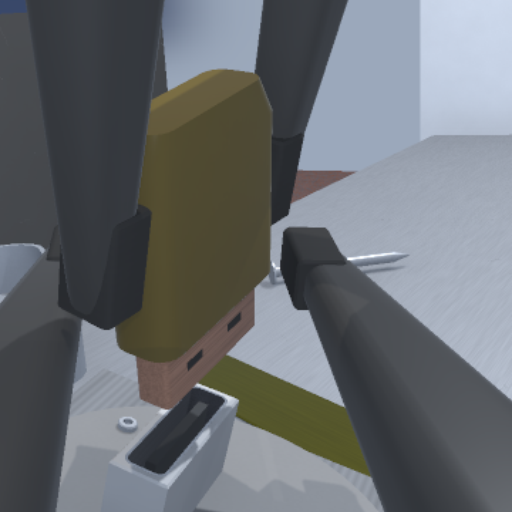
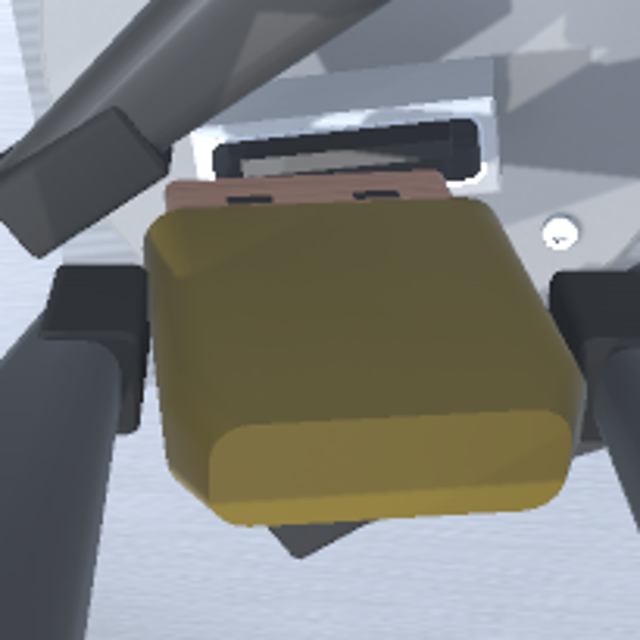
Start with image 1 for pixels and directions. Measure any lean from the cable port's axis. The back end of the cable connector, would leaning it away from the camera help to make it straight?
Yes
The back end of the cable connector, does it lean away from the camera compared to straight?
No
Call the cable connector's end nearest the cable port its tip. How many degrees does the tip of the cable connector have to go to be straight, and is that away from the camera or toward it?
10°, toward the camera
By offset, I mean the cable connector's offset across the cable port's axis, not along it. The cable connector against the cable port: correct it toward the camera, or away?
toward the camera
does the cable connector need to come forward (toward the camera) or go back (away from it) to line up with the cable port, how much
forward, 3 mm
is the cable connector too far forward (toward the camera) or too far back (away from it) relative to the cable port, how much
too far back, 3 mm
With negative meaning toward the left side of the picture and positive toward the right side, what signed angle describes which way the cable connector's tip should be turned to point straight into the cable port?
-12°
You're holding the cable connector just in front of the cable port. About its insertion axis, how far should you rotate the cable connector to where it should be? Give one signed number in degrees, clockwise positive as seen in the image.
-9°
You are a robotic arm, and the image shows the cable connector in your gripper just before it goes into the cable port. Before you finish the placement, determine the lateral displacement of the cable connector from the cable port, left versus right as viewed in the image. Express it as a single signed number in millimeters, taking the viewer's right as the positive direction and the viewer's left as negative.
+1 mm
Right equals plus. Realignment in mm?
-1 mm
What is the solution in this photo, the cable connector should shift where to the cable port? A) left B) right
A
